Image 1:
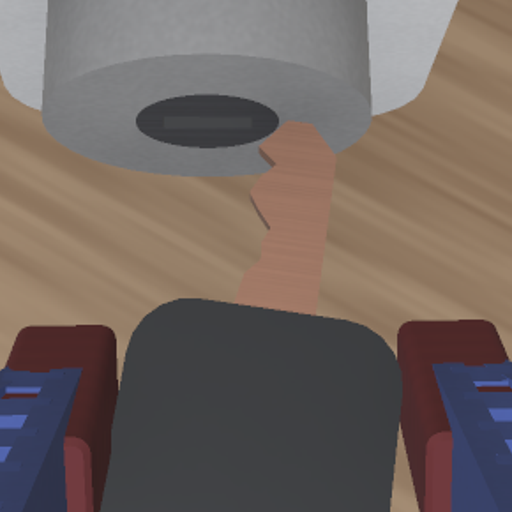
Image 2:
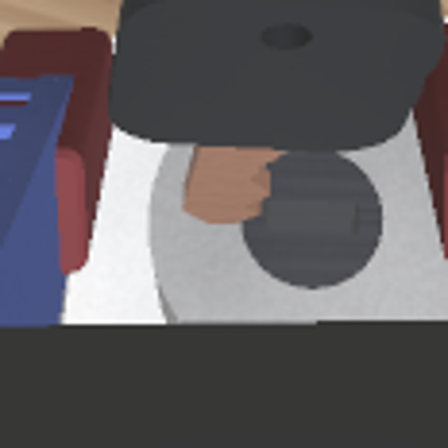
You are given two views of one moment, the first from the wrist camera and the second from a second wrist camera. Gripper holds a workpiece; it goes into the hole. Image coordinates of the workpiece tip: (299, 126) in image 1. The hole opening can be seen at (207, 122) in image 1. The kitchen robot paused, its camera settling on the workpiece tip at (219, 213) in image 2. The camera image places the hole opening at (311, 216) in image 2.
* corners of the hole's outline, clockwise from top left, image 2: (267, 200), (356, 202), (356, 233), (266, 230)
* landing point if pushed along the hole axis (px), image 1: (299, 122)
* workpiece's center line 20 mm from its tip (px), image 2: (250, 122)
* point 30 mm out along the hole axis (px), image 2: (319, 80)
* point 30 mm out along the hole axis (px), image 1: (206, 440)
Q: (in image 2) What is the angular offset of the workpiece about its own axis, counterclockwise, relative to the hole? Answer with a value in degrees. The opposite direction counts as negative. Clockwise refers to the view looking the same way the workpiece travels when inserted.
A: 3
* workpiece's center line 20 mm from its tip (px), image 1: (270, 329)
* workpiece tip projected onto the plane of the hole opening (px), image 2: (219, 214)
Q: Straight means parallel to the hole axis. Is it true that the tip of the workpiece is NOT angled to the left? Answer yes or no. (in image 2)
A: no
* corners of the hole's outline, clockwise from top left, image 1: (162, 116), (252, 116), (251, 128), (162, 127)
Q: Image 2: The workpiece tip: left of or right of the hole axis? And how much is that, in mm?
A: 8.9 mm left
